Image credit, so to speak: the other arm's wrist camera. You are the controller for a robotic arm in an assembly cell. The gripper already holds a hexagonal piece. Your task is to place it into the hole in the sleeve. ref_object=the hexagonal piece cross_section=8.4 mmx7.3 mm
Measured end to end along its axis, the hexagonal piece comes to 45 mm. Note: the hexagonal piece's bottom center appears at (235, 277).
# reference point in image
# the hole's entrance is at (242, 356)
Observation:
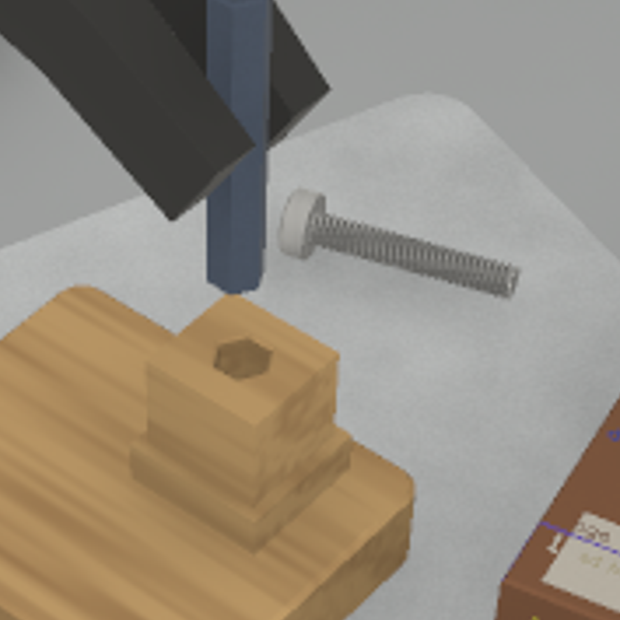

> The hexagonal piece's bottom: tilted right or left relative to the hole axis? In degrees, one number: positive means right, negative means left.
0
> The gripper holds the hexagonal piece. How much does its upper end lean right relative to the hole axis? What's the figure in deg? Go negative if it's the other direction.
0
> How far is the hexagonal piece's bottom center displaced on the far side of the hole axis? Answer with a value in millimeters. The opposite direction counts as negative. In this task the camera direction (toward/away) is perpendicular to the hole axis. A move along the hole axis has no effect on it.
-1.2
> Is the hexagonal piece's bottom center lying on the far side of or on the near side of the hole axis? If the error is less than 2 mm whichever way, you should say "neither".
neither
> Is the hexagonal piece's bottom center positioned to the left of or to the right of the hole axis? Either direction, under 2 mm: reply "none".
none
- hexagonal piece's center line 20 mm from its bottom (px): (237, 157)
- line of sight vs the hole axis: 47°
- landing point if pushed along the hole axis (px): (234, 362)
